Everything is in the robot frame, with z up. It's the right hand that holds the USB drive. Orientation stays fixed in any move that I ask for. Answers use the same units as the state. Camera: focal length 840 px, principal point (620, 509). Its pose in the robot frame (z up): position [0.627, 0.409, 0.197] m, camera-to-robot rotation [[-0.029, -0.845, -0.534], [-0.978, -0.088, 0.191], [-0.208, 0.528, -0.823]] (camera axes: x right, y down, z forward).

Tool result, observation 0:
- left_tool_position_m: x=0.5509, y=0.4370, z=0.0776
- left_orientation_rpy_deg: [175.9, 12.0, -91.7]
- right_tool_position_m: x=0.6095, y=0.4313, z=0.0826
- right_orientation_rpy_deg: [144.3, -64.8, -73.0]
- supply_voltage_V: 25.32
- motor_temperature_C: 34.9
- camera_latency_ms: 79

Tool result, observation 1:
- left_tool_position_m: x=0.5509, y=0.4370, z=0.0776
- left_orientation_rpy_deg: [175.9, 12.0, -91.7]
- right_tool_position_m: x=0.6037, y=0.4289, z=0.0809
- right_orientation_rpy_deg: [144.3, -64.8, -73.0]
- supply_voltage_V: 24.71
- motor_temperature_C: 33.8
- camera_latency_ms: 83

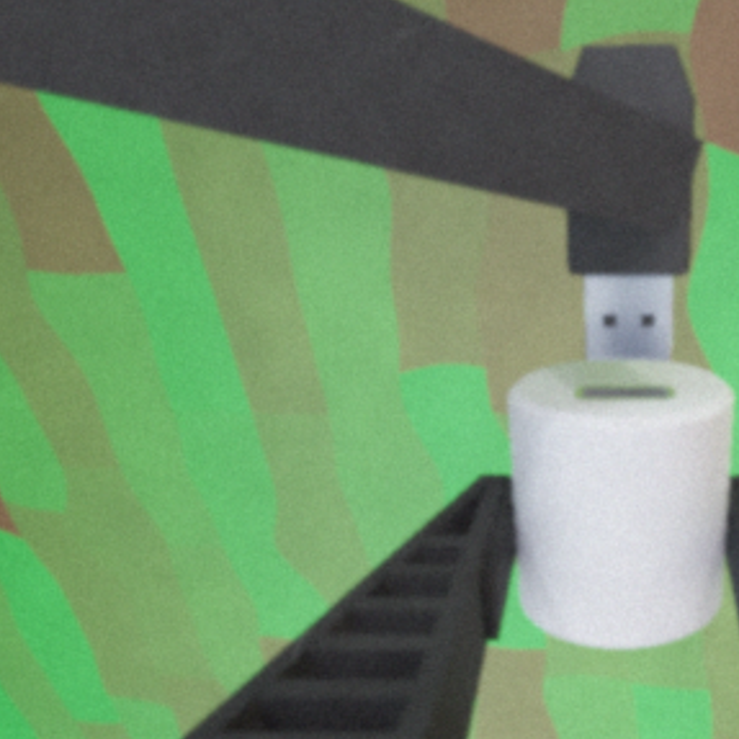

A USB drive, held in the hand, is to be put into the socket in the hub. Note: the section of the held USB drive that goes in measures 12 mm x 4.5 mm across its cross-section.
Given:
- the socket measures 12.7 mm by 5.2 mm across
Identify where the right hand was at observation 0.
x=0.6095, y=0.4313, z=0.0826
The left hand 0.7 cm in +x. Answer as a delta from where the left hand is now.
x=0.0070, y=0.0000, z=0.0000
